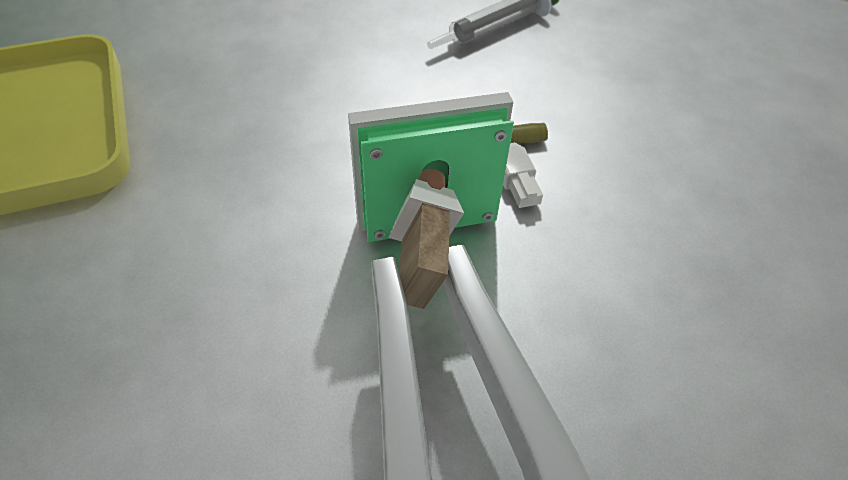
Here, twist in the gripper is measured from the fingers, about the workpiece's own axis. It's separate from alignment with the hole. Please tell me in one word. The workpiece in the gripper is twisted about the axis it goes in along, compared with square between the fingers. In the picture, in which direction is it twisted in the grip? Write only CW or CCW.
CW

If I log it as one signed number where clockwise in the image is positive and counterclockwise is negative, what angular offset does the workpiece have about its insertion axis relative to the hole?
18.9°

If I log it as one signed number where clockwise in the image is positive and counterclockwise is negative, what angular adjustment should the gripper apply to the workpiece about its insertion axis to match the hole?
-18.9°

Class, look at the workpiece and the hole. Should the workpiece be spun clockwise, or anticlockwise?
anticlockwise

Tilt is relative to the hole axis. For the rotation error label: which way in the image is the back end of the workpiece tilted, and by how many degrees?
Left, 15.7°

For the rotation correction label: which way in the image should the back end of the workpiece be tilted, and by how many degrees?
Right, 15.7°

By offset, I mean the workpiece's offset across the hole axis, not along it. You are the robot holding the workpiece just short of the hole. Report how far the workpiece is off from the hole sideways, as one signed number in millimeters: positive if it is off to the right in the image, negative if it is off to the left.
-3.9 mm

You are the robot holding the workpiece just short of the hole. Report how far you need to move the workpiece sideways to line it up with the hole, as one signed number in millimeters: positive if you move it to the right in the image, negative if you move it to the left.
+3.9 mm

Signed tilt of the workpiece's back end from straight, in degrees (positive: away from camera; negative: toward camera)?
-4.5°
